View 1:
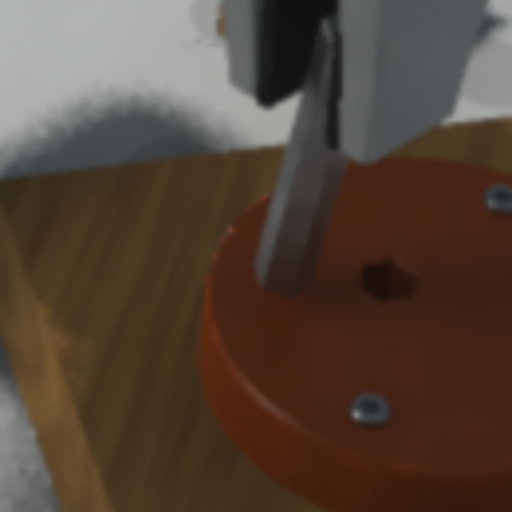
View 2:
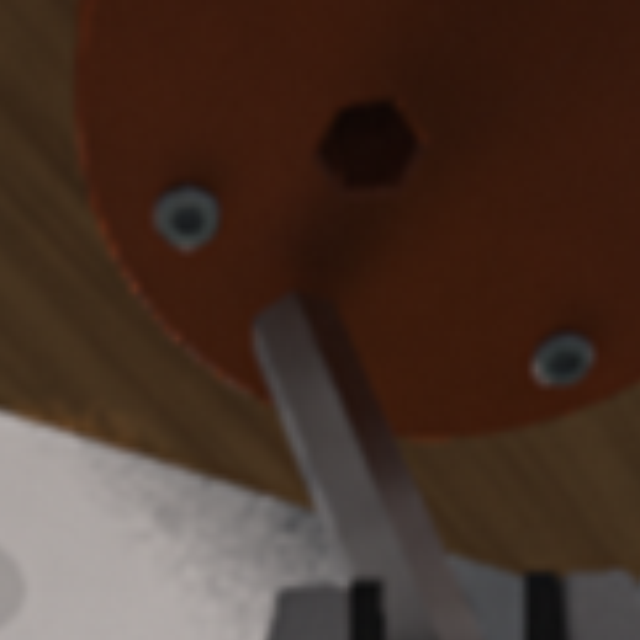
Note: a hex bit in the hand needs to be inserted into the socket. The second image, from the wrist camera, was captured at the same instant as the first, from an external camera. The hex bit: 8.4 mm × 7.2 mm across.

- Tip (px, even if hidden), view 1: [282, 277]
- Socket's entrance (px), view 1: [387, 278]
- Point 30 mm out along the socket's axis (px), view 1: [413, 116]
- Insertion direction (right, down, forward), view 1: [-0.13, 0.78, 0.61]
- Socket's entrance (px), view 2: [369, 150]
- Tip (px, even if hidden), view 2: [294, 325]
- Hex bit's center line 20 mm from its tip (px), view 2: [357, 478]
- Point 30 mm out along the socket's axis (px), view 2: [413, 363]
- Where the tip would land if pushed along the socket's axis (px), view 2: [291, 304]
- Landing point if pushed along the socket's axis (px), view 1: [279, 294]

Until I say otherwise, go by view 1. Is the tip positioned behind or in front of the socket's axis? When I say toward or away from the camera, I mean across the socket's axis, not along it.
In front

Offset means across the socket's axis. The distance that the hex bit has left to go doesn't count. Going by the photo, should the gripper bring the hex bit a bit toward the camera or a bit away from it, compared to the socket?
A bit away from the camera, 6.5 mm.

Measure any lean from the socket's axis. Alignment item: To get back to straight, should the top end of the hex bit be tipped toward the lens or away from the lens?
The top end should be tipped 10° away from the lens.

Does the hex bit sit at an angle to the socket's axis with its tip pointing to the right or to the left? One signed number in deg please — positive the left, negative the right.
5
